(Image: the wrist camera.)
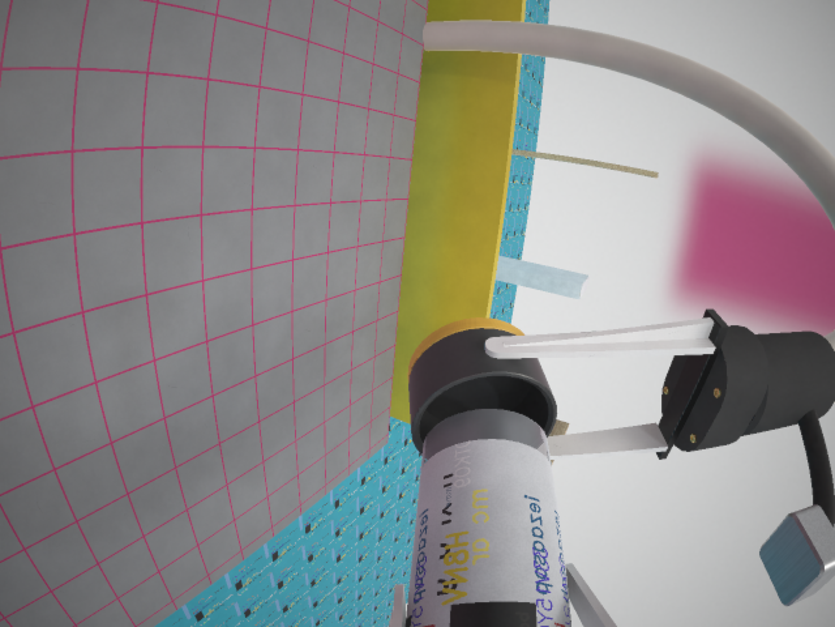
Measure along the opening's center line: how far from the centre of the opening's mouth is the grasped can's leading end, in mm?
5.1 mm

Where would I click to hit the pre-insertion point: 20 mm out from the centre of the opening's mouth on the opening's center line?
[493, 462]

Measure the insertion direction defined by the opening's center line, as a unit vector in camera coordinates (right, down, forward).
[-0.05, -0.55, 0.84]

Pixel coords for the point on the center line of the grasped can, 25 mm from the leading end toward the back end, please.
[486, 492]

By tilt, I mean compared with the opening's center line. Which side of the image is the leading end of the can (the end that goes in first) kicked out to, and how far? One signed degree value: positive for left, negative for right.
-8°

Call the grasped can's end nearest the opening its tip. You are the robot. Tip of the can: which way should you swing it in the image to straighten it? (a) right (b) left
b

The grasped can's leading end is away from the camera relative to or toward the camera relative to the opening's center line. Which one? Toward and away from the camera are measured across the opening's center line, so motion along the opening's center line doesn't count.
Away

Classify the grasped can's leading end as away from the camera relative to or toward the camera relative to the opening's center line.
Away

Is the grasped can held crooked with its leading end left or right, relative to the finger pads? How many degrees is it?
8 degrees right

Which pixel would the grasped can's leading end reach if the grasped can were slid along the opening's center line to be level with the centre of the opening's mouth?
[483, 440]

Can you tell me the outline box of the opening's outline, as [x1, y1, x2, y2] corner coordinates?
[420, 379, 549, 468]

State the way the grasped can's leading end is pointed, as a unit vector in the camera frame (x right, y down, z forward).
[0.08, -0.55, 0.83]

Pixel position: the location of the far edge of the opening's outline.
[493, 465]

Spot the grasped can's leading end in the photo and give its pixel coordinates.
[485, 448]

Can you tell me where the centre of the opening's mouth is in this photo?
[485, 428]

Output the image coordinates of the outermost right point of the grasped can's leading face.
[542, 440]
